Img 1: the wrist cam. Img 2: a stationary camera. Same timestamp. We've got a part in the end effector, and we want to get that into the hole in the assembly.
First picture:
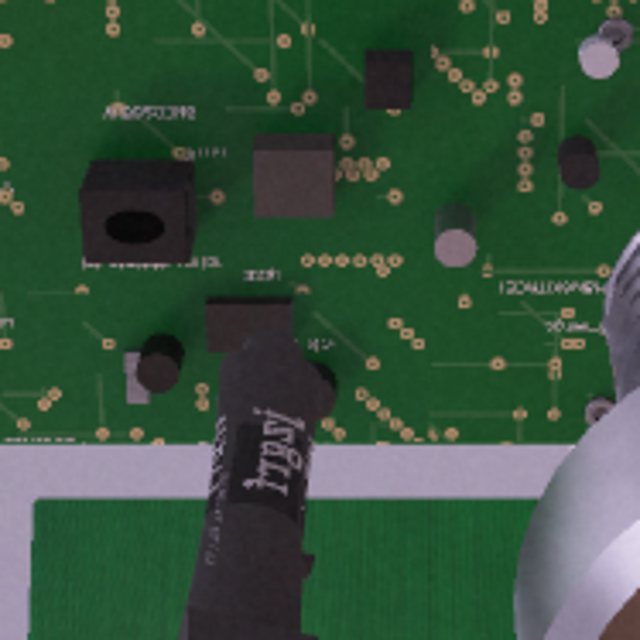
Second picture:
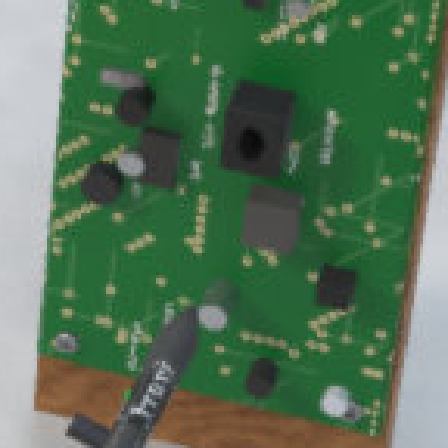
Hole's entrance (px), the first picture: [134, 227]
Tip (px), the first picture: [275, 339]
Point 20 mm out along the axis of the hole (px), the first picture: [110, 305]
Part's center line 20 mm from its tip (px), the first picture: [263, 444]
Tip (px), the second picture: [191, 315]
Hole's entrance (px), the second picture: [251, 144]
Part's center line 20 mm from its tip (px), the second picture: [152, 389]
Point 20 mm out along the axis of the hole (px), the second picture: [220, 214]
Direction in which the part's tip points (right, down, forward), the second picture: [0.31, -0.48, 0.82]
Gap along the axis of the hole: 24 mm
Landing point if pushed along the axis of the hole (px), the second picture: [228, 229]
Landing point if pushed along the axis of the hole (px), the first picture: [289, 243]

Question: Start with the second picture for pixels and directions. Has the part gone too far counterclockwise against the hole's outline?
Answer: No

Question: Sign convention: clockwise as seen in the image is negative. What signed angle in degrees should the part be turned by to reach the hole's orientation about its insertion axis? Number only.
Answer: 17

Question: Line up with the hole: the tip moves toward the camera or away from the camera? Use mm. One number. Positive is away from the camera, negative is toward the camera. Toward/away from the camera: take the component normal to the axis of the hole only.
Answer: -18

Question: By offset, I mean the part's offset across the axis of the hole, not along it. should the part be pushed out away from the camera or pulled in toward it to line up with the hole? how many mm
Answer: pulled in toward the camera, 18 mm

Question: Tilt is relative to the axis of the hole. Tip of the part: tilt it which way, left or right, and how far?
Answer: 2° to the left

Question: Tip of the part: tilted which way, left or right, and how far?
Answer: 2° to the right
